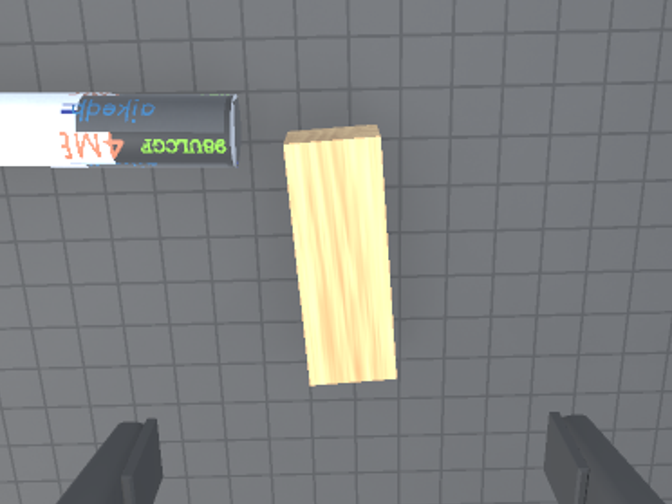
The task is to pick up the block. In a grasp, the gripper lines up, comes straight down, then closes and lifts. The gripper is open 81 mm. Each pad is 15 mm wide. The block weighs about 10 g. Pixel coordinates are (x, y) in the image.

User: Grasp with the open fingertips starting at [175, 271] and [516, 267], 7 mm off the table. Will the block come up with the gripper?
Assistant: Yes
